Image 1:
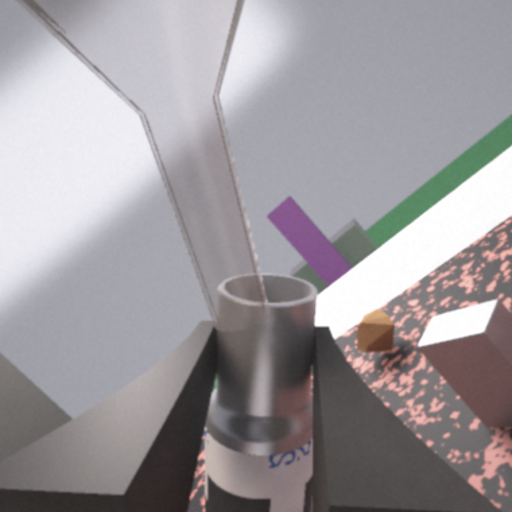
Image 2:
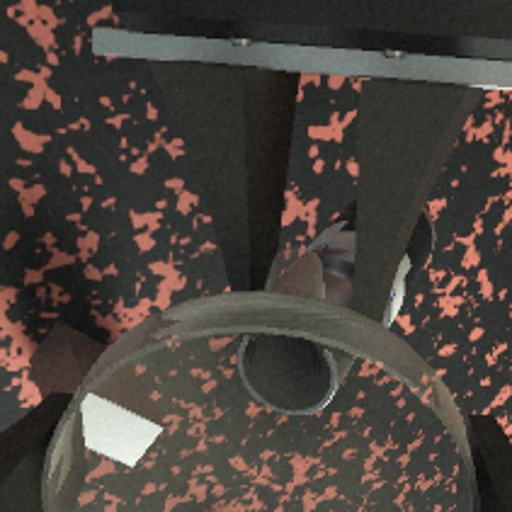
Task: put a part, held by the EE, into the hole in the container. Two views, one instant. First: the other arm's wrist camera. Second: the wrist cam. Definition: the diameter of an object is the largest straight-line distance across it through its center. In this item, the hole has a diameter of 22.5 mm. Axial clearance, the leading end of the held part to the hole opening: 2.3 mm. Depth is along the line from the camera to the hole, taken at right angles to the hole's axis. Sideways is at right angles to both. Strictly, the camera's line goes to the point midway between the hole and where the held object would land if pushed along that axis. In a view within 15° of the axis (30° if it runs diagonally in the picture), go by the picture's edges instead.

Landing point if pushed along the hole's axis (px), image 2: (300, 266)
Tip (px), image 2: (297, 270)

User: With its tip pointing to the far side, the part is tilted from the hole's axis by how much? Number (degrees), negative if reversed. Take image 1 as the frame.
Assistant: 0.1

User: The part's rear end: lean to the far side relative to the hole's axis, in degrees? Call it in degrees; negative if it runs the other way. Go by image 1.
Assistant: -0.1
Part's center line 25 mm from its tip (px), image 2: (289, 320)
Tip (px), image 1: (242, 318)
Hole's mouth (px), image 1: (268, 287)
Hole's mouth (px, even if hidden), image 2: (285, 369)
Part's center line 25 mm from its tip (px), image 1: (205, 195)
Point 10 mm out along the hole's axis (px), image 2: (270, 390)
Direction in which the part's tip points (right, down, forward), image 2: [0.04, -0.46, 0.89]

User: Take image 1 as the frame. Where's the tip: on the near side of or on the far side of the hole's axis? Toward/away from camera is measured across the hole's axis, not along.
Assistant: Near side
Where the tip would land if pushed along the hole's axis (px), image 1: (241, 329)
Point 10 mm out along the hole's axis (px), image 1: (269, 249)

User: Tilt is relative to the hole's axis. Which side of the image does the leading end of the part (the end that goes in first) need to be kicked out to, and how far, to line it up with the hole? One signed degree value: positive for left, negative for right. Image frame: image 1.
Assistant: 16.9°

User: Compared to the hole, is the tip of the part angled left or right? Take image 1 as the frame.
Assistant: Right.

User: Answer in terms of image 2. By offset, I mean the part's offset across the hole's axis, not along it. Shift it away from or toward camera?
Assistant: Away

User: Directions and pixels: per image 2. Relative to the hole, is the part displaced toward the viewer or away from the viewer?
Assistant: Toward the viewer

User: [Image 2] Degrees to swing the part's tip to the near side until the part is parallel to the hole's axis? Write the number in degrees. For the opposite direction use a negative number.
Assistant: 10.7

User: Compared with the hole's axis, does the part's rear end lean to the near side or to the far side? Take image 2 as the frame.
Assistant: Near side
